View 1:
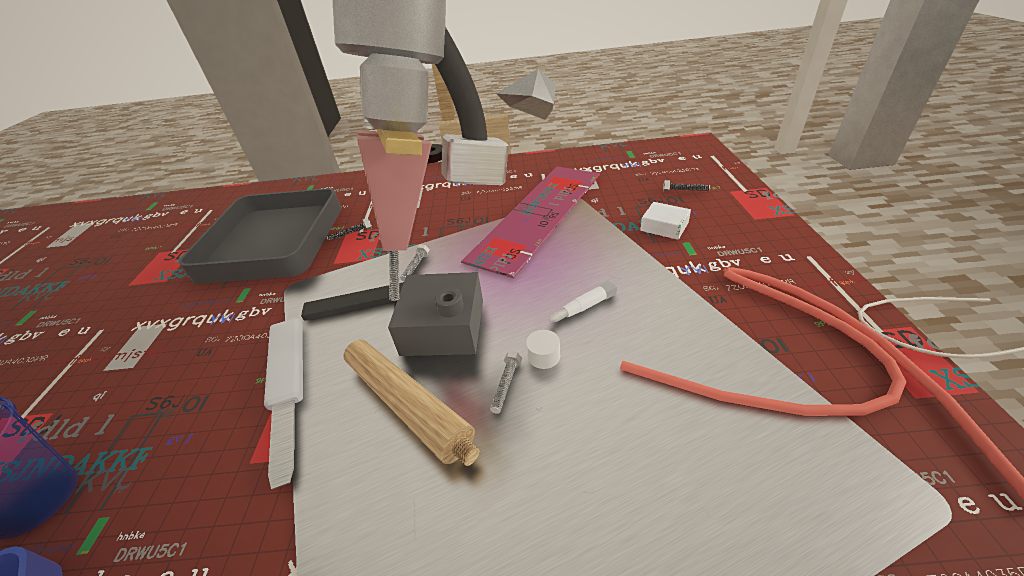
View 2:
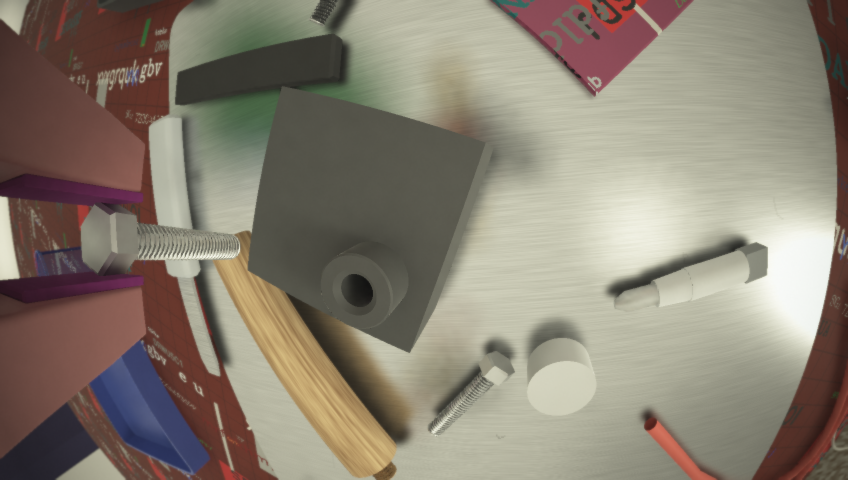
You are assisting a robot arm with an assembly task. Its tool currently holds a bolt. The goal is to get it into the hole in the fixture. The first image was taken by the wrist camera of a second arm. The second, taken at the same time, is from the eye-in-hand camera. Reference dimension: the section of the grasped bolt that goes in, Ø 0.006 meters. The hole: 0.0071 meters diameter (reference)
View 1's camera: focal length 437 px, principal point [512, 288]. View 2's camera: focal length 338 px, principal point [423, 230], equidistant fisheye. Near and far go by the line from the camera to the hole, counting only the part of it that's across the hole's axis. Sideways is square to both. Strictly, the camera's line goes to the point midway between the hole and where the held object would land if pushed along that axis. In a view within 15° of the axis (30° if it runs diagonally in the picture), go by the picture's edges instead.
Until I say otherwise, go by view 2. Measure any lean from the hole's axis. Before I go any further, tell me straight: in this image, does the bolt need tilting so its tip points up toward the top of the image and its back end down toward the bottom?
Yes
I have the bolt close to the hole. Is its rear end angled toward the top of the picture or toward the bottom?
Top
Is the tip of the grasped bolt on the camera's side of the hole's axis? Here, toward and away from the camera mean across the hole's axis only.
No
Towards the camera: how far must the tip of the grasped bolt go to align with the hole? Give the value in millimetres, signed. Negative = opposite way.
25.0
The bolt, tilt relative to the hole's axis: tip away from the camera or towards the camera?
Away
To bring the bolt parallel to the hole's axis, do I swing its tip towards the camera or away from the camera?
Towards
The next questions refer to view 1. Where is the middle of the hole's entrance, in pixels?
[447, 296]
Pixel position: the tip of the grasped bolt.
[394, 298]
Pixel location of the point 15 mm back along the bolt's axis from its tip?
[394, 275]
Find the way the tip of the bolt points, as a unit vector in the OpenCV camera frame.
[-0.09, 0.93, 0.36]
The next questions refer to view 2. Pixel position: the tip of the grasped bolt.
[230, 246]
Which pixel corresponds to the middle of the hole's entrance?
[353, 293]
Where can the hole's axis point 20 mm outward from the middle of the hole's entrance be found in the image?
[295, 340]
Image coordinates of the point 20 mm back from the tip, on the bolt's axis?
[175, 243]
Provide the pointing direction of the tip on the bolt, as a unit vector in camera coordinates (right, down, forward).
[-0.01, 0.07, 1.00]
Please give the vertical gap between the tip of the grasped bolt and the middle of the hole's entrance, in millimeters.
2.0
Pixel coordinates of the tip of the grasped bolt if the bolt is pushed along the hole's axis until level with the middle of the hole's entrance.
[236, 244]
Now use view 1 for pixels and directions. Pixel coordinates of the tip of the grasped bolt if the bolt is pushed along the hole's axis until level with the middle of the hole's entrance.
[395, 301]
